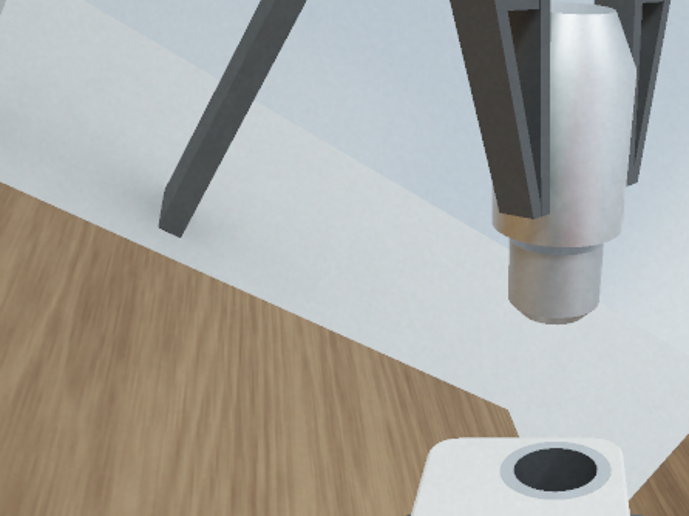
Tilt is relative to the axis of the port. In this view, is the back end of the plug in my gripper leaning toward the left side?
No
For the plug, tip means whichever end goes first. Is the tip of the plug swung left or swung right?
It's swung left.
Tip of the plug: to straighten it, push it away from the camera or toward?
Toward
